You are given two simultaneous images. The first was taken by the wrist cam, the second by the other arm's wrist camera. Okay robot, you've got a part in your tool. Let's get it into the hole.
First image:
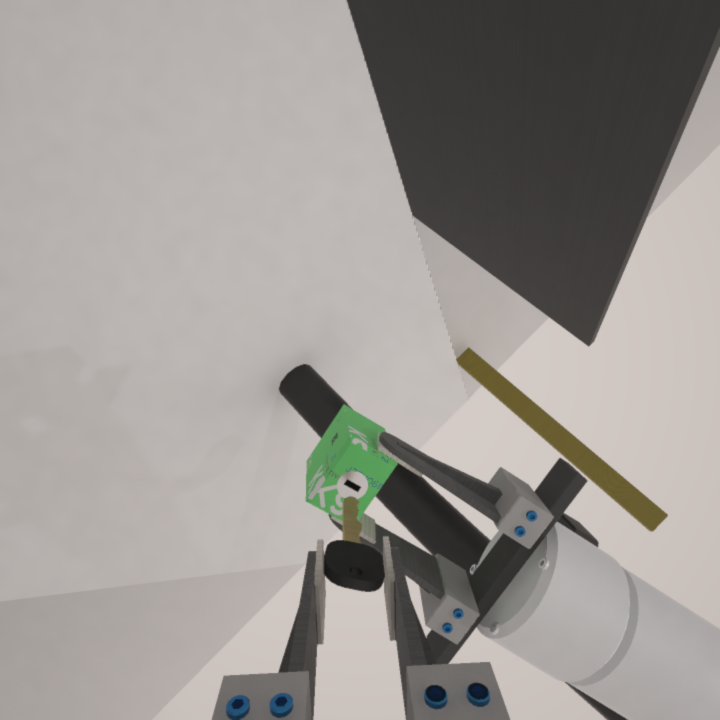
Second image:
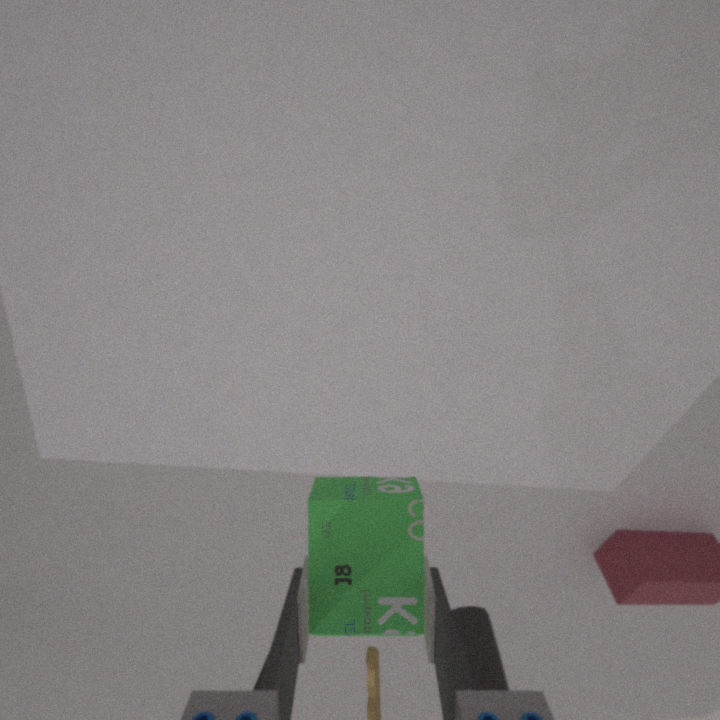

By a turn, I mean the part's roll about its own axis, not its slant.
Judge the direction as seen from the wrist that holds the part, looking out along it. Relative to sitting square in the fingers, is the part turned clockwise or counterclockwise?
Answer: Clockwise
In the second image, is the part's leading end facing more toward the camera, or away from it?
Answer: Toward
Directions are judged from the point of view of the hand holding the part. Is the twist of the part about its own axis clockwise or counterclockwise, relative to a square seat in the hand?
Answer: Clockwise
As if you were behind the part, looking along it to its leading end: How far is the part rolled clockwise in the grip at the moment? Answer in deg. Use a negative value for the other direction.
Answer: 16
